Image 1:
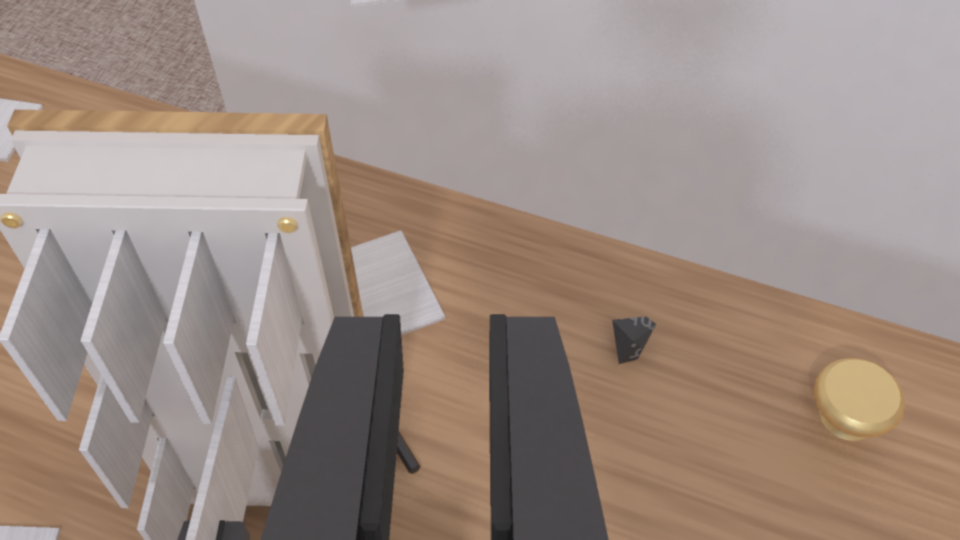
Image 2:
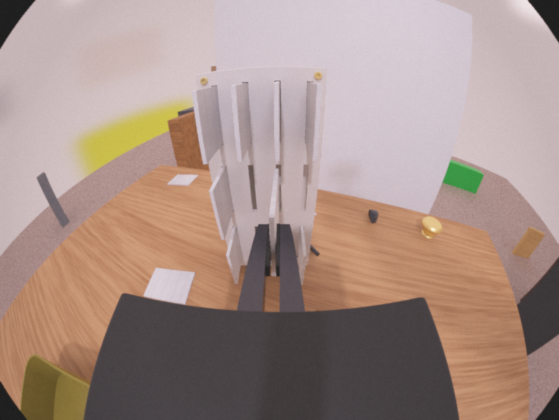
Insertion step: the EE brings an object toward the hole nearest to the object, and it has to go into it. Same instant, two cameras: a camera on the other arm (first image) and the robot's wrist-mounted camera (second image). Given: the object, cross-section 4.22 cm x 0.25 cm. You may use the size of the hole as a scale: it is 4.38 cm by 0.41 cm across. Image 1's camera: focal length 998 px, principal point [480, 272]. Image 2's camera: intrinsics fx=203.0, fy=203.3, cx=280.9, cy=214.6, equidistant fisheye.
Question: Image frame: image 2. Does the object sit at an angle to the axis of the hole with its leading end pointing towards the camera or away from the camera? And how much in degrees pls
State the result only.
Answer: 4 degrees away
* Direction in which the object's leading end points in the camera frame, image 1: [0.05, -0.76, 0.65]
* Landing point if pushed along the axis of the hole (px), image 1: [249, 384]
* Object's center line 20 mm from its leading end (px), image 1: [231, 467]
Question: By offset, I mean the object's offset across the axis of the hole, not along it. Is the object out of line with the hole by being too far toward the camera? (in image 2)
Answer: Yes
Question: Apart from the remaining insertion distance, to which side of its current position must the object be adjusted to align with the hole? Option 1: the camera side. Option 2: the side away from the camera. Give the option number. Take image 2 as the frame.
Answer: 2
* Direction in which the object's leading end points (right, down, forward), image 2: [0.02, -0.57, 0.82]
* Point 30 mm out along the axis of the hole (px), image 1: [238, 470]
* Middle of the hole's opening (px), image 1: [254, 387]
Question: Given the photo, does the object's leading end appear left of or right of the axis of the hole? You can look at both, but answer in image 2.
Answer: Left
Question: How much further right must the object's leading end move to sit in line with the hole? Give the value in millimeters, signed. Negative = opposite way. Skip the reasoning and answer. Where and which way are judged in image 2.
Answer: 1.2
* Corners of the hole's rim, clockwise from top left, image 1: [234, 352], [247, 352], [271, 419], [260, 418]
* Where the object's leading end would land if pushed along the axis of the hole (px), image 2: [277, 187]
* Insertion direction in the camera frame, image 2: [0.00, -0.62, 0.78]
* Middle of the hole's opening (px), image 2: [278, 189]
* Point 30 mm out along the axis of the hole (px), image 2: [278, 213]
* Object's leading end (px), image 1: [244, 413]
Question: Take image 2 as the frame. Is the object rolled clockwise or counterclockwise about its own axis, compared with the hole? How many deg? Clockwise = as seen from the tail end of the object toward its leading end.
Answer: 0 degrees
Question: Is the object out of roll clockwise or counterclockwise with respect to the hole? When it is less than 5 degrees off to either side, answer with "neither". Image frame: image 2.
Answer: neither
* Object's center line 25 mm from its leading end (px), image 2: [275, 214]
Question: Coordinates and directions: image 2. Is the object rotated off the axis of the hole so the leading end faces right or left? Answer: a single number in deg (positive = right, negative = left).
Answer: 1
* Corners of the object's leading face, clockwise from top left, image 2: [274, 168], [278, 168], [278, 218], [275, 218]
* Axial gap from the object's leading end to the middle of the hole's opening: 10.9 mm
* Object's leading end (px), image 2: [277, 195]
